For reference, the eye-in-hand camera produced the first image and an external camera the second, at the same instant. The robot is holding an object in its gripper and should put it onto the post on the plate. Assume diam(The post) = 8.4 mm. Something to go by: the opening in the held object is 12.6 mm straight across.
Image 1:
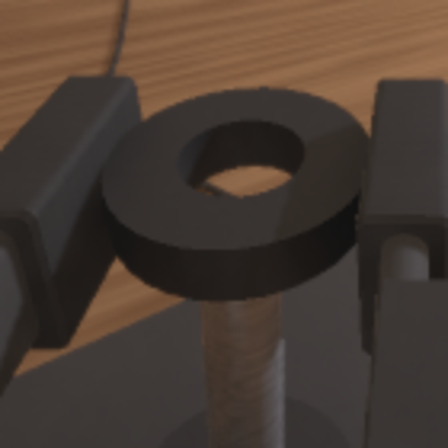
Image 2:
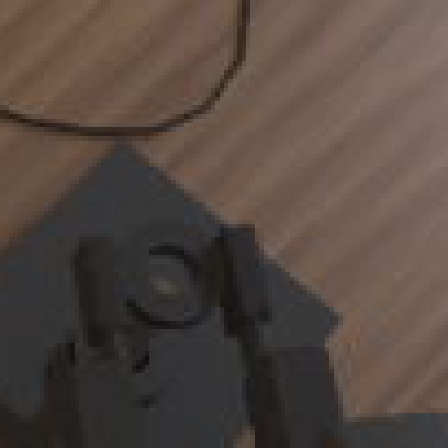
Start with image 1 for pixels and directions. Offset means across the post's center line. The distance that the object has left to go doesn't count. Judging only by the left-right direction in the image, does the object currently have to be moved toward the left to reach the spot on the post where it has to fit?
Yes

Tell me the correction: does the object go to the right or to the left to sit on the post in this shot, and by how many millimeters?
To the left, 0.8 millimeters

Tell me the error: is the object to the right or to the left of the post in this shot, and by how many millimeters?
To the right, 0.8 millimeters

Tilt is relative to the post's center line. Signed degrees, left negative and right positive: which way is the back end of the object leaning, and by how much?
-2°

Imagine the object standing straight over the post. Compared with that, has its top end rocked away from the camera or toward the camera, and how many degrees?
Toward the camera, 4 degrees.

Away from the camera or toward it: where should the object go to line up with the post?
Toward it

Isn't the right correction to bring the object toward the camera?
Yes

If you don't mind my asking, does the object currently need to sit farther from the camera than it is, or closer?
closer
